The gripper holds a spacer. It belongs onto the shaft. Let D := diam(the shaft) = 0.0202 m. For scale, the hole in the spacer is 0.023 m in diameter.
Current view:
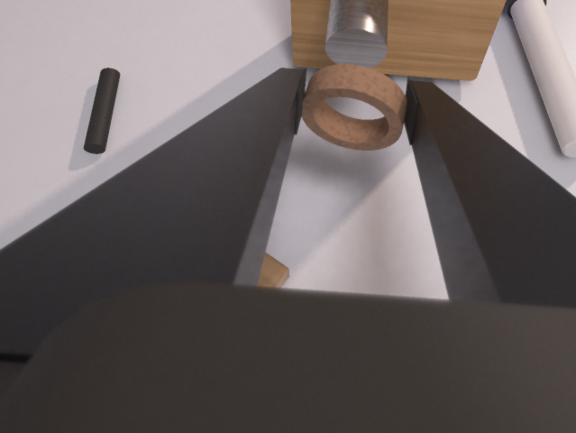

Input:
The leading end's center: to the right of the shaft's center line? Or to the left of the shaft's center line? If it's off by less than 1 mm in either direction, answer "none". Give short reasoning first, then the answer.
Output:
Leading end at (357, 97), shaft at (356, 49)
Gap along the axis ≈ 19.6 mm
Pushed straight on, it lands at (360, 48)
Its miss has a component of 4.5 px to the right
Scale that way ≈ 3.08 px/mm
Offset = 4.5 / 3.08 = 1.5 mm
Answer: right
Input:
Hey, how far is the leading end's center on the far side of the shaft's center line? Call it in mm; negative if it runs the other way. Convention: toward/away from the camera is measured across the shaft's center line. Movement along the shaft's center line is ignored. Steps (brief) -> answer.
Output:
Leading end at (357, 97), shaft at (356, 49)
Gap along the axis ≈ 19.6 mm
Pushed straight on, it lands at (360, 48)
Its miss has a component of 1.8 px nearer to the camera
Scale that way ≈ 2.01 px/mm
Offset = 1.8 / 2.01 = 0.9 mm
Answer: -0.9
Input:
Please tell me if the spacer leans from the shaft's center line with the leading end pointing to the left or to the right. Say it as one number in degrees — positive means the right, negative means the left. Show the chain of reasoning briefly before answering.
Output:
Leading end at (357, 97)
10 mm back along its center line: (350, 123)
If it were straight, that would be at (355, 124)
The difference has a component of 5.6 px to the left
At about 3.39 px/mm, that's 5.6 / 3.39 = 1.7 mm
Its tail end leans asin(1.7 / 10) = 10° that way, so its leading end points to the right
Answer: 10
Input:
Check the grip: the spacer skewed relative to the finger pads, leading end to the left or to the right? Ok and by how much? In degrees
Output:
right, 9°
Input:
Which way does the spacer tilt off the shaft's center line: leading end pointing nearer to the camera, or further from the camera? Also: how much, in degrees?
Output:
further, 1°
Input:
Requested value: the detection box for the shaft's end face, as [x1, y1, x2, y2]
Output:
[325, 28, 387, 69]
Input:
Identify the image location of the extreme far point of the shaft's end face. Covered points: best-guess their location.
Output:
(354, 69)
